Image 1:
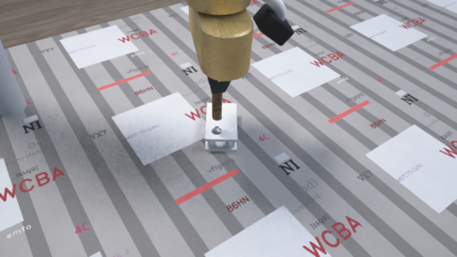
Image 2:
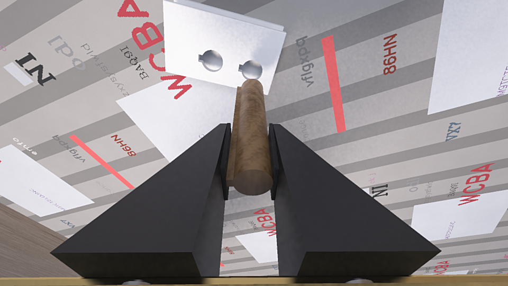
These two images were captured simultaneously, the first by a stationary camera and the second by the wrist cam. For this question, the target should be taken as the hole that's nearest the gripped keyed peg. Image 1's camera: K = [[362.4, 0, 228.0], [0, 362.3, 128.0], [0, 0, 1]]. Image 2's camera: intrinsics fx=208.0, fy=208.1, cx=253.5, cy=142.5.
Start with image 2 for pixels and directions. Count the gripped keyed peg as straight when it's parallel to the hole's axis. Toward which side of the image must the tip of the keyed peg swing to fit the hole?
Right

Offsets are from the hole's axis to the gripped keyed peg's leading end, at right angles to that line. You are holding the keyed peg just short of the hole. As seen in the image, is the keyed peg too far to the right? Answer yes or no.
Yes

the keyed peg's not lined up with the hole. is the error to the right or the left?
to the right

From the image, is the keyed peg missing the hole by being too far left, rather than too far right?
No

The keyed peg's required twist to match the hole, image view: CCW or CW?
CW

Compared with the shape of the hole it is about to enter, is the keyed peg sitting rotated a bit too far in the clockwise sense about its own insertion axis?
No
